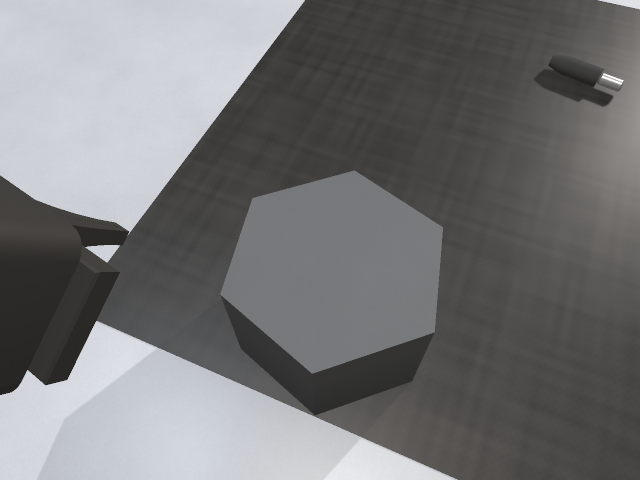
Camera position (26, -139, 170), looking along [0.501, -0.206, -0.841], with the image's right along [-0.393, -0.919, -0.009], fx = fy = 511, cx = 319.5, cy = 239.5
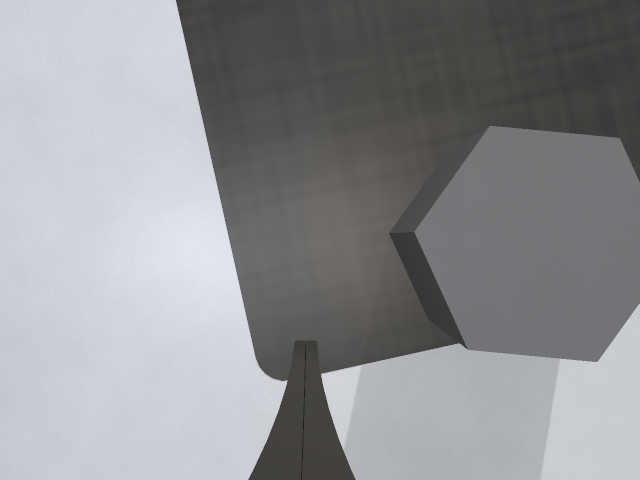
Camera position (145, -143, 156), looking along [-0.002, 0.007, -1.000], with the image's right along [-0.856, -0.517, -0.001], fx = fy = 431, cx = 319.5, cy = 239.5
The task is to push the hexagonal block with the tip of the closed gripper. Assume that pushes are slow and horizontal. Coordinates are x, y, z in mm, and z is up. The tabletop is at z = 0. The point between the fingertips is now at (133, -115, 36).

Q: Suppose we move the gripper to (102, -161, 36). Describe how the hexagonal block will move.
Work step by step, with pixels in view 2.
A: The push goes from (306, 345) to (484, 264).
In view 2, it goes mostly right.
The center of mass is at (508, 243). Projected to the push's height, it's at (531, 243).
The push's line passes through the center of mass.
Pushing right, through the center of mass, slides it with almost no turn.
Answer: It slides along with almost no turn.
